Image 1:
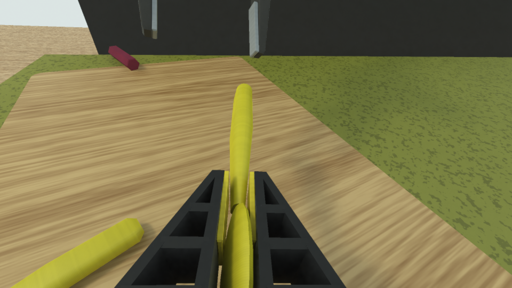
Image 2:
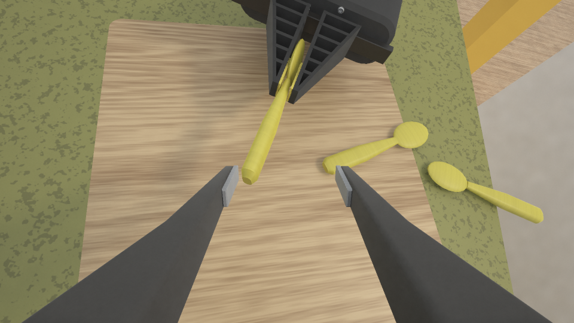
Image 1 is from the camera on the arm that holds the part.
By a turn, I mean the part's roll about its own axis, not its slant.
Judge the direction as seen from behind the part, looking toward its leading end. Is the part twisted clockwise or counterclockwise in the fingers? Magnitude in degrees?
13 degrees clockwise
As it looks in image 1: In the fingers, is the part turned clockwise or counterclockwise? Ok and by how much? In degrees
13 degrees clockwise
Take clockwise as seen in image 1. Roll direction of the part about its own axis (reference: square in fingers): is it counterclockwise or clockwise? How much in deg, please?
13 degrees clockwise
